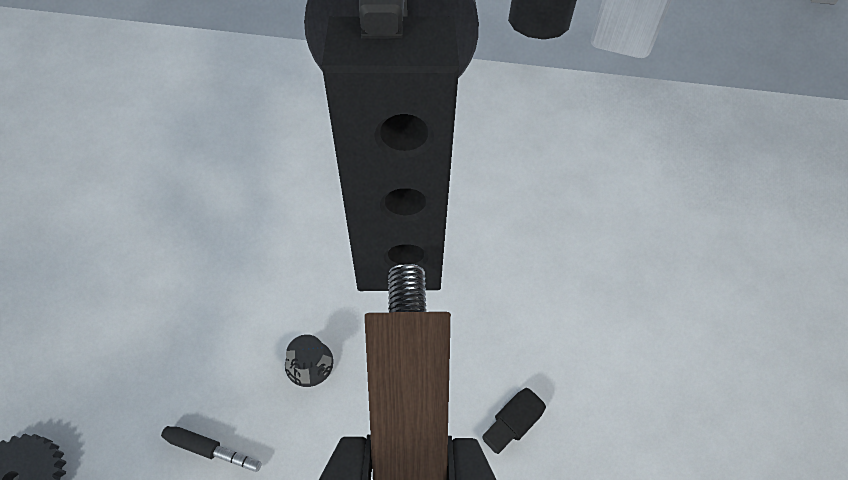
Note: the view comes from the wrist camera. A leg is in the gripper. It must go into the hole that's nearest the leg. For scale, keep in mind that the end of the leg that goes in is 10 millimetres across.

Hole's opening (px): (406, 257)
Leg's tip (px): (406, 272)
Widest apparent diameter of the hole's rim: 37 px
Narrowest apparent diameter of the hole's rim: 21 px
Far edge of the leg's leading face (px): (406, 281)
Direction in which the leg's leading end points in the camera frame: [-0.03, -0.82, 0.57]
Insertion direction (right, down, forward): [-0.02, -0.80, 0.60]
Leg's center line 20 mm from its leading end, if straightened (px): (406, 340)
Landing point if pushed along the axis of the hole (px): (406, 243)
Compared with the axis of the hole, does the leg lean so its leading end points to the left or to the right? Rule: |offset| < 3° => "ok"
ok
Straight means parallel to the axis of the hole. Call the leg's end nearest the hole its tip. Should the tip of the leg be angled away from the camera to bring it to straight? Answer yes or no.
yes
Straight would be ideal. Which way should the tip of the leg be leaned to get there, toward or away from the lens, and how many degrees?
Away from the lens, 2°
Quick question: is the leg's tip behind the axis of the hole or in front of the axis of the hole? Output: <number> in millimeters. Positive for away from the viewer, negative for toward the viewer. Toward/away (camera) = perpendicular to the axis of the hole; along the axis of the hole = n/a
-6.7
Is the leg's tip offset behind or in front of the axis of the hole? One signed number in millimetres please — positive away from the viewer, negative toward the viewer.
-6.7
